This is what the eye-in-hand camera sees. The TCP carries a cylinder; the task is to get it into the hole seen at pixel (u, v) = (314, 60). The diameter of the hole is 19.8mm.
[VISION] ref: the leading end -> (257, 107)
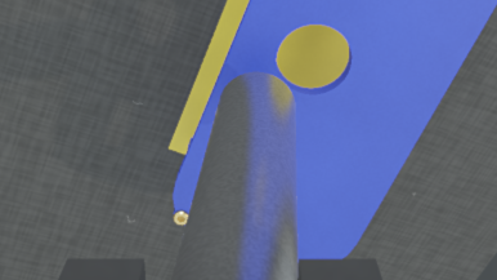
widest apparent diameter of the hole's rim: 76 px
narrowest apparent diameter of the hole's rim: 70 px
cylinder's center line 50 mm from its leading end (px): (240, 240)
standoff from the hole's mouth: 10.6 mm
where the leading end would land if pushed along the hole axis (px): (256, 89)
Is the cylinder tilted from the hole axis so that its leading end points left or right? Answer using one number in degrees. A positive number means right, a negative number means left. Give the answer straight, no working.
+4
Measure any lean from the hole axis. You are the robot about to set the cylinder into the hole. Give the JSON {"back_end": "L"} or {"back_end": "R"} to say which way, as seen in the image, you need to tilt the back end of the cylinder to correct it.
{"back_end": "R"}
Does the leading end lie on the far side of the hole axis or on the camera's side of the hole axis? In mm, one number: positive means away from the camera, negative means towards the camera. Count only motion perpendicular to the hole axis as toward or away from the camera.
+6.2
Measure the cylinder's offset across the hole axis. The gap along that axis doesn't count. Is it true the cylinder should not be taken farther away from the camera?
Yes
